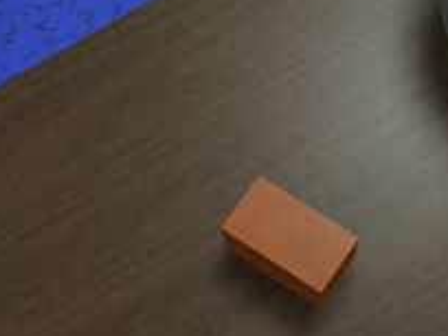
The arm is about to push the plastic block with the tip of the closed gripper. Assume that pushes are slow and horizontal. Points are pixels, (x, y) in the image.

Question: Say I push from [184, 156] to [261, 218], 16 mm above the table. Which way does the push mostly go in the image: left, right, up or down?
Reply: right

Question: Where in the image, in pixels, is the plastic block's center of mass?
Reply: [289, 242]

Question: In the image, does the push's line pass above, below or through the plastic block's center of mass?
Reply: Through it

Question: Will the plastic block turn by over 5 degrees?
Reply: No.
